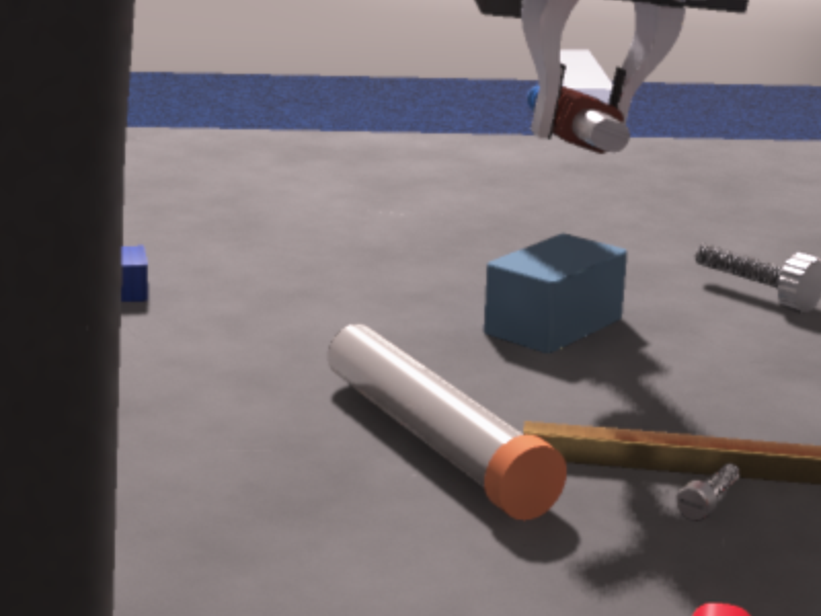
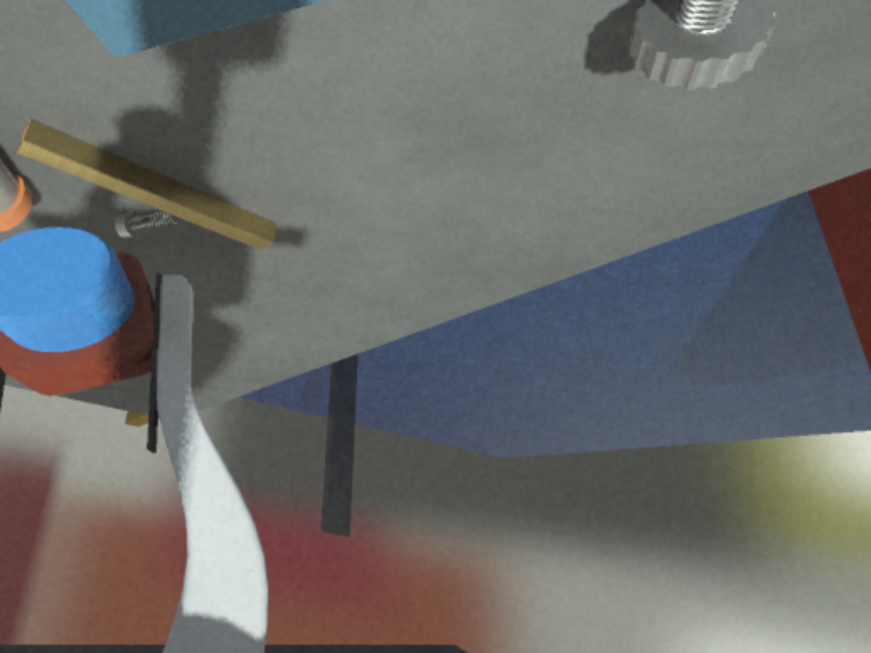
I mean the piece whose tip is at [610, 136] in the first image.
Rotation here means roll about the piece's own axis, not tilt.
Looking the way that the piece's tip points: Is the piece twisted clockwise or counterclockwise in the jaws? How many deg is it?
13° counterclockwise
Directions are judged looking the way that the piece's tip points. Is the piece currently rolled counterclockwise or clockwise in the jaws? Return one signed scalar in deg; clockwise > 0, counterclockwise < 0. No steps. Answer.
-13
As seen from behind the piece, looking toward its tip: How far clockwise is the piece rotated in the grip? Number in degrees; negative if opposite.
-13
